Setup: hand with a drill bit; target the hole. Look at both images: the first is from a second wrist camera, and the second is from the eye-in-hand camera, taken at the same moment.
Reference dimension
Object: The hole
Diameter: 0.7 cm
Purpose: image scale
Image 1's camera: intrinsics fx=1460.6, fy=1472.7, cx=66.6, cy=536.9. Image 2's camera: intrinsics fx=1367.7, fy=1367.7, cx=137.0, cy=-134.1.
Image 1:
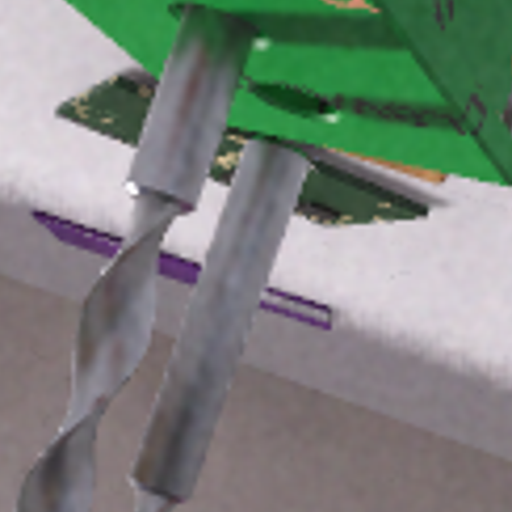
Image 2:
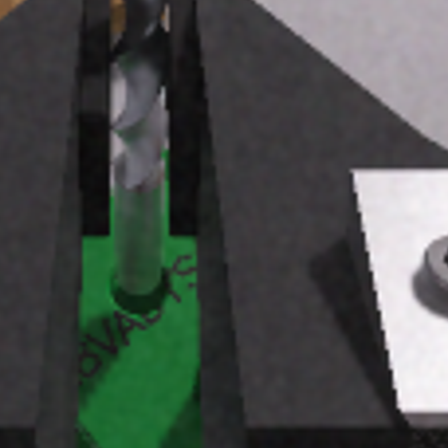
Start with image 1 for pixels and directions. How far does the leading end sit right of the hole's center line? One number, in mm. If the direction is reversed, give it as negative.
0
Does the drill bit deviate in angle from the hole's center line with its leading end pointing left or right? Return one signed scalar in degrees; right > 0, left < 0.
0
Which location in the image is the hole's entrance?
[295, 102]
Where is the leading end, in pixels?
[279, 146]
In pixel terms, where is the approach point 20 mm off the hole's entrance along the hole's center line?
[211, 340]
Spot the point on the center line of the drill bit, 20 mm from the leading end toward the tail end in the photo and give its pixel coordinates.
[196, 382]
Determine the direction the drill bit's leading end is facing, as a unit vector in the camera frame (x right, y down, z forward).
[0.33, -0.94, -0.08]
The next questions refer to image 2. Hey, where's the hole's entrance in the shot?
[138, 285]
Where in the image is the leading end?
[138, 274]
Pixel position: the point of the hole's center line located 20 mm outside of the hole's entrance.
[138, 219]
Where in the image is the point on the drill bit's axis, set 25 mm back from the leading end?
[138, 185]
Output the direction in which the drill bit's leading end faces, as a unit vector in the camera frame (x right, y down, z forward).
[0.00, 0.61, 0.79]
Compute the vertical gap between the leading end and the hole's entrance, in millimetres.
4 mm
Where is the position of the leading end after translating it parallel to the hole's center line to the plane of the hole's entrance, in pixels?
[138, 285]
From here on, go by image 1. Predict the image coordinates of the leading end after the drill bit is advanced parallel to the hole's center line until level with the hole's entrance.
[295, 102]
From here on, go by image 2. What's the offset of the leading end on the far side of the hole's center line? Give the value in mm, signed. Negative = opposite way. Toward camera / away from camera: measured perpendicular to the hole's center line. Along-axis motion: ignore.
0
